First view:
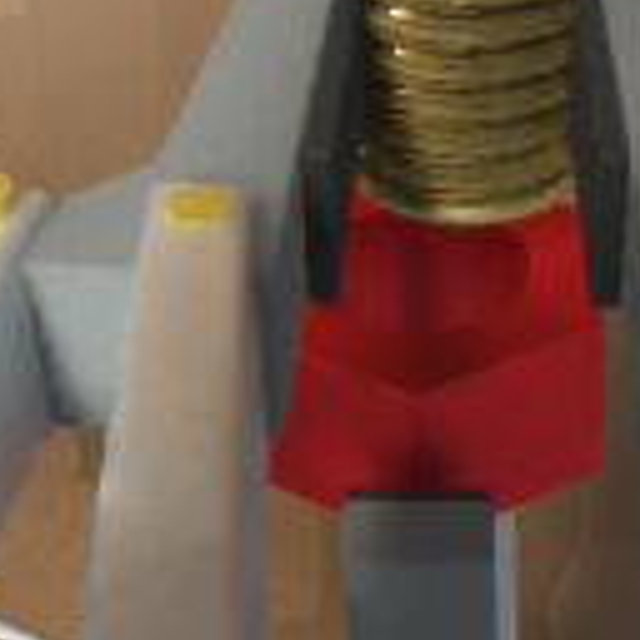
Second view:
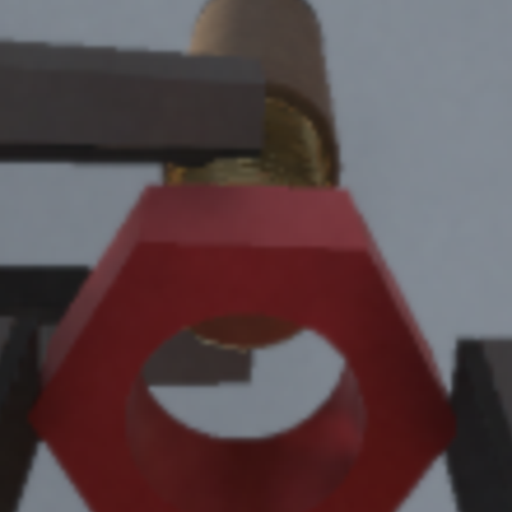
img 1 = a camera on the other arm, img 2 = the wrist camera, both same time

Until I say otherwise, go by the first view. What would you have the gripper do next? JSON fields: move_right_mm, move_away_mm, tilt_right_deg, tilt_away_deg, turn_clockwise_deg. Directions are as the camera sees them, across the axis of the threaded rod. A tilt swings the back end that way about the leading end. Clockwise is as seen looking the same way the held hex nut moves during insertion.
{"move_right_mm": 5.0, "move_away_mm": -0.2, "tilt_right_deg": -2, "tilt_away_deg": -2, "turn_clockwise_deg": 0}
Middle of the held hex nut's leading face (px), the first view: (415, 265)
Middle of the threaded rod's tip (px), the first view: (464, 172)
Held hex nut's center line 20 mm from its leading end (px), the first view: (424, 408)
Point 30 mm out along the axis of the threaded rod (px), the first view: (461, 403)
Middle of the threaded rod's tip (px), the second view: (244, 267)
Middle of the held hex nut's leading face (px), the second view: (241, 345)
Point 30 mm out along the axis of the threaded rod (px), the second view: (238, 379)
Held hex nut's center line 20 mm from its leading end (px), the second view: (245, 423)
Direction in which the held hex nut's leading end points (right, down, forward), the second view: [-0.04, -0.32, 0.95]
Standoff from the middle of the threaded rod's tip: 11.5 mm
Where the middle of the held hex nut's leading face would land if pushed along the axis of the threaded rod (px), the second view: (243, 304)
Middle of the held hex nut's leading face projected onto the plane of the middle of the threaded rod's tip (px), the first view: (415, 171)

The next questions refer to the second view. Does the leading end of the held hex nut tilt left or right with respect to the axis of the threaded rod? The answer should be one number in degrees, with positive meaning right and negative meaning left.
-2

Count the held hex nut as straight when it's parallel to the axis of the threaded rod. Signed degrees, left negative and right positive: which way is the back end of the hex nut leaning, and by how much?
+2°
